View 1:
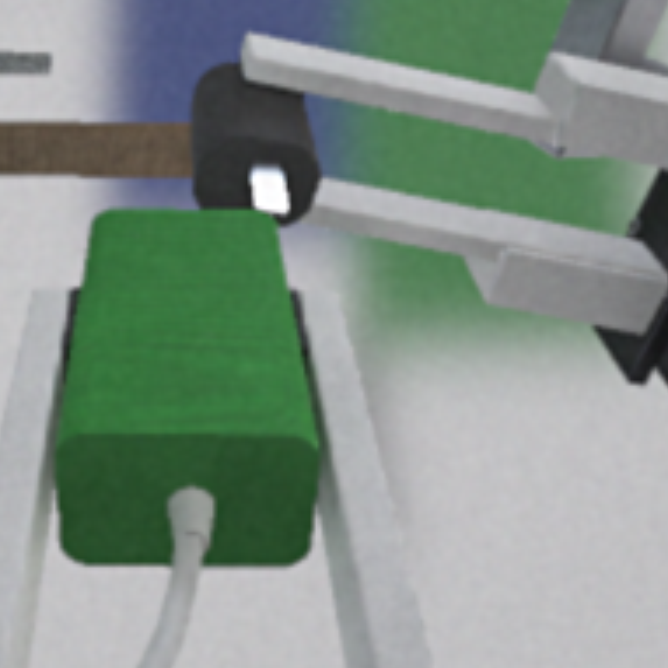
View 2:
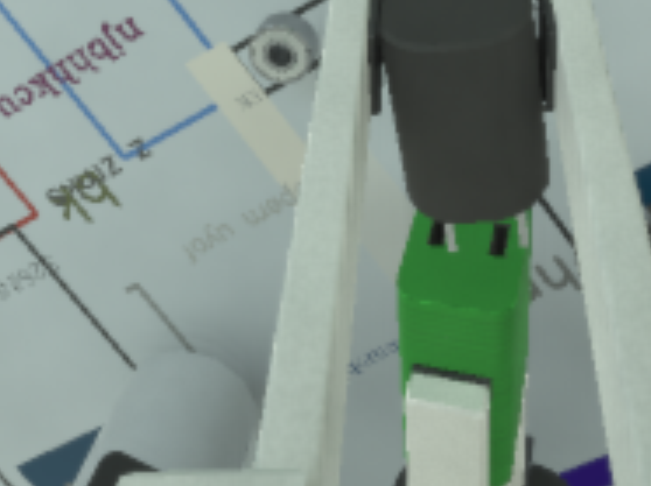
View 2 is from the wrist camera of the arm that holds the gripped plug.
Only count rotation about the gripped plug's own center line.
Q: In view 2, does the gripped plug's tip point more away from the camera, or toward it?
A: Away
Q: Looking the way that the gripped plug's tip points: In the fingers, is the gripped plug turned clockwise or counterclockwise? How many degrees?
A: Clockwise, 2 deg
